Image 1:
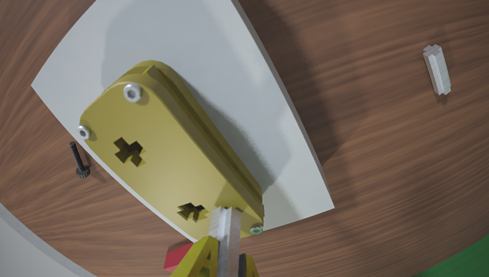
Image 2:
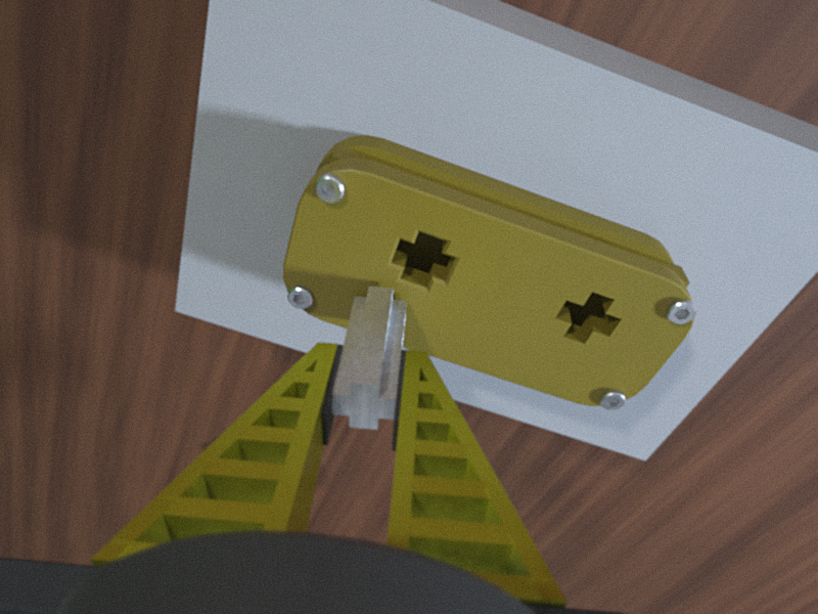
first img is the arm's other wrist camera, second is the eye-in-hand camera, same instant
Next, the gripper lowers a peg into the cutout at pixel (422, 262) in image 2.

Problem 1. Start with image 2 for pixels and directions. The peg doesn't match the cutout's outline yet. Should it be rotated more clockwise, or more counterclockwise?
It should be rotated more clockwise.
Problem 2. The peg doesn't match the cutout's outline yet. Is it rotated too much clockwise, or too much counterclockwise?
It's rotated too much counterclockwise.
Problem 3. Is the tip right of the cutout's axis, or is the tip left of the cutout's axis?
left
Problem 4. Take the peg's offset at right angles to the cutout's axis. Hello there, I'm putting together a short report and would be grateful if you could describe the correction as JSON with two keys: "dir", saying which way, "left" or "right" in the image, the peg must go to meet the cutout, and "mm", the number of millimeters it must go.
{"dir": "right", "mm": 6.9}
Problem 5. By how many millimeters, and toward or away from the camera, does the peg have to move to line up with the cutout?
12.7 mm toward the camera.
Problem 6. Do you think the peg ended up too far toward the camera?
No
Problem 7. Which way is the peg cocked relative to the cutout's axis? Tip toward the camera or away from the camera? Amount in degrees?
0°
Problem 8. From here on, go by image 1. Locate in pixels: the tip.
[226, 215]
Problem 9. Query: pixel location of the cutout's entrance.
[193, 213]
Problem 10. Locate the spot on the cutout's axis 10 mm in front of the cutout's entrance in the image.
[190, 233]
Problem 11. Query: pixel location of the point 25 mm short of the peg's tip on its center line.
[221, 271]
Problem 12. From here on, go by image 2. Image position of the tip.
[380, 308]
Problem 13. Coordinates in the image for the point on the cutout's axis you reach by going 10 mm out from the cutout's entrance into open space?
[418, 288]
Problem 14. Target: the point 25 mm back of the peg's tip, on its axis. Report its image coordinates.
[366, 388]
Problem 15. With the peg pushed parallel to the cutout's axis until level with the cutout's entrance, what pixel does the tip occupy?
[381, 303]
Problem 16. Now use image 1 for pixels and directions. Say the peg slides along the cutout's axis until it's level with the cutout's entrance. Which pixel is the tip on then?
[227, 211]
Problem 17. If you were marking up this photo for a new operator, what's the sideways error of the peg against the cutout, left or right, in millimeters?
Right, 13.7 mm
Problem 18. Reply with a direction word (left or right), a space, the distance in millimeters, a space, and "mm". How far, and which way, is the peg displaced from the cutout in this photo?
right 13.7 mm
